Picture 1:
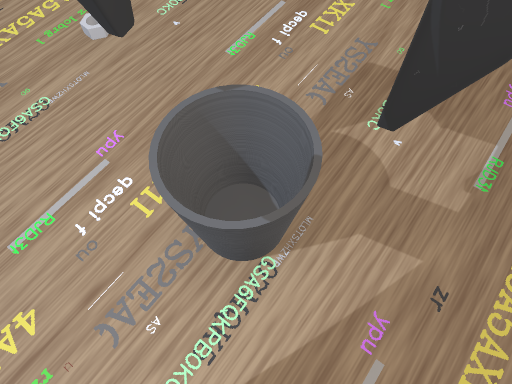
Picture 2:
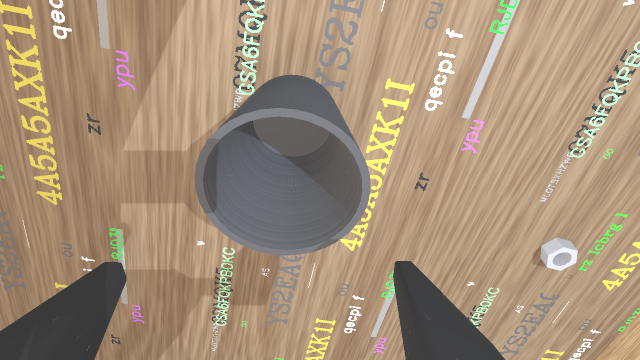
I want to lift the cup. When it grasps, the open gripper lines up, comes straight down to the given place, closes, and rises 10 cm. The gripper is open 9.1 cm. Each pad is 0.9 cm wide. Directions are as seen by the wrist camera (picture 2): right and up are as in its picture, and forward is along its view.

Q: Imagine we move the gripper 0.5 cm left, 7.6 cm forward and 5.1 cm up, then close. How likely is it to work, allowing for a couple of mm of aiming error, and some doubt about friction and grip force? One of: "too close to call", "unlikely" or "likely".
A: too close to call

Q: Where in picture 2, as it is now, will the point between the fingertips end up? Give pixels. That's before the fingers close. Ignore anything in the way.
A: [271, 140]

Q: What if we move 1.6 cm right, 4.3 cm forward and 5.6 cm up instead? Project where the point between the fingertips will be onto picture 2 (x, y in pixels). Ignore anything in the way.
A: [309, 122]

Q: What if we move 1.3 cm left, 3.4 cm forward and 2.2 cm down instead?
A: [240, 304]

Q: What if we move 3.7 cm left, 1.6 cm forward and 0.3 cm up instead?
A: [167, 252]

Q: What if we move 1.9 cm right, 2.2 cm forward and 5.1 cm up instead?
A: [315, 127]

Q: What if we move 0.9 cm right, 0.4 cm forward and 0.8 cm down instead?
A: [286, 291]

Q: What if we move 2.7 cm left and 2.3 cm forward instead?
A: [199, 257]

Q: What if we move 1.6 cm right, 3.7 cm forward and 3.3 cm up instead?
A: [308, 173]

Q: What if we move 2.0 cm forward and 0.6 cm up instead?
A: [266, 243]
